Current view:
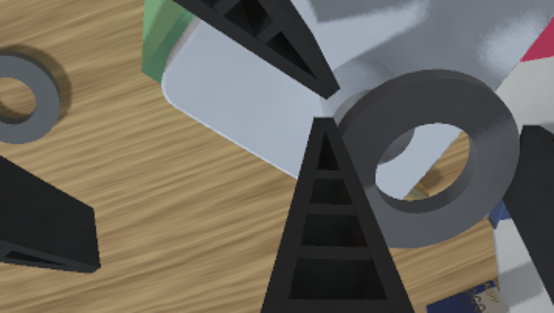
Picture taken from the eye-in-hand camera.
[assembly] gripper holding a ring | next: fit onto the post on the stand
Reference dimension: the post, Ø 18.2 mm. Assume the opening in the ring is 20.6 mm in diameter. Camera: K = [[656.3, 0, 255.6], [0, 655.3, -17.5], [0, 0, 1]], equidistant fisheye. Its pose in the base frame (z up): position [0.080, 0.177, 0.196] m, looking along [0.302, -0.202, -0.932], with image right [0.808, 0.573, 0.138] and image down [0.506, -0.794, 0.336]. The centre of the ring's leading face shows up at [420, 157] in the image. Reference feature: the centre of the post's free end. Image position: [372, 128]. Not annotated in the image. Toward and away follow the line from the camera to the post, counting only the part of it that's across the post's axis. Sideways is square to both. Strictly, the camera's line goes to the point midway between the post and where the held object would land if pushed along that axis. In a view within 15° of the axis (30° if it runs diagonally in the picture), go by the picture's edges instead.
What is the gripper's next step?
Move the ring 6.4 mm to the left and 5.5 mm nearer to the camera. Then guide it straight on.
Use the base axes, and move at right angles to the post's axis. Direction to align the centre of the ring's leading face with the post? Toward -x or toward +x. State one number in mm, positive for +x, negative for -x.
-7.8
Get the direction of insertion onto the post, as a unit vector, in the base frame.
[0.13, 0.00, -0.99]
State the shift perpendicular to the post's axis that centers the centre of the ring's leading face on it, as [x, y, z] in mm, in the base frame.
[-7.8, -2.9, -1.1]
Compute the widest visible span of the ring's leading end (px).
195 px
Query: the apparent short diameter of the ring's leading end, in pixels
155 px
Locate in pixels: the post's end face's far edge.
[388, 161]
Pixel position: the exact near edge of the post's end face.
[356, 93]
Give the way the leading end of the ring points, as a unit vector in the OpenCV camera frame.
[-0.06, -0.28, 0.96]
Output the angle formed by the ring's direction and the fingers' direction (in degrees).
2 degrees
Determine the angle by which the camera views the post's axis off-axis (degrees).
31 degrees
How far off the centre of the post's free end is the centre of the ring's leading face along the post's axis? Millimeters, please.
9.1 mm
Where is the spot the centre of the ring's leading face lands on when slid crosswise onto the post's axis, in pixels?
[381, 150]
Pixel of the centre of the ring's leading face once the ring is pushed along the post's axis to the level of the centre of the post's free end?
[410, 136]
